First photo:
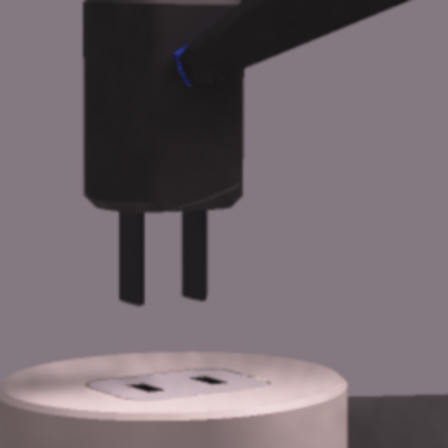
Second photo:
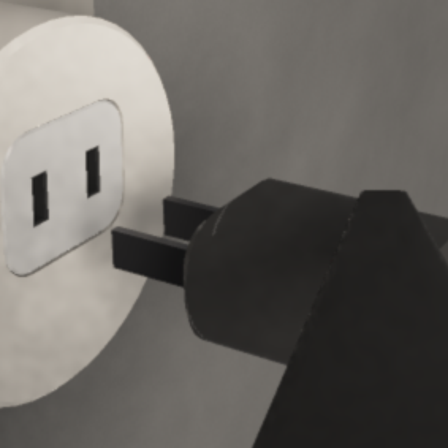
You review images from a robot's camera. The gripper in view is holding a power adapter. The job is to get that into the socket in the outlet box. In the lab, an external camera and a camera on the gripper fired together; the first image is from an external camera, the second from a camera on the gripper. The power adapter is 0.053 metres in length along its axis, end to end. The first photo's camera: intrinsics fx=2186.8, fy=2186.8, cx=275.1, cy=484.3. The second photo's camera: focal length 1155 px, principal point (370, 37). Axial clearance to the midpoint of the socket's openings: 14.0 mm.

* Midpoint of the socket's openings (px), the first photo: (177, 384)
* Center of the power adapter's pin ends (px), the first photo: (163, 301)
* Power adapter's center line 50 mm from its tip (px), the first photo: (164, 10)
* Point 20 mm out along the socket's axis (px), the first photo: (175, 270)
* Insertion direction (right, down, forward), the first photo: [0.01, 0.97, 0.22]
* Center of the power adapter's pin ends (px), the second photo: (139, 230)
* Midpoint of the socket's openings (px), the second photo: (67, 184)
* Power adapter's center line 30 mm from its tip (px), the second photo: (307, 274)
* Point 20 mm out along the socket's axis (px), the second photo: (171, 210)
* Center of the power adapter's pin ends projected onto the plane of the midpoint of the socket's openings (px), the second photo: (68, 211)
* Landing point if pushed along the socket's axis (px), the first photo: (165, 380)
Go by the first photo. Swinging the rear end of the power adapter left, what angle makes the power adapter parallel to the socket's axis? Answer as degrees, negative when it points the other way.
1
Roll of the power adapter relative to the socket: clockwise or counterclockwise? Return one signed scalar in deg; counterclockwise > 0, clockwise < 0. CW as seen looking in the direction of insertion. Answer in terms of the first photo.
1
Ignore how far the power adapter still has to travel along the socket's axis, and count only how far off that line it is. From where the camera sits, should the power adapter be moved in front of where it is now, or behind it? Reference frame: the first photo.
in front
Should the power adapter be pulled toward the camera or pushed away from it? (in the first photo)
pulled
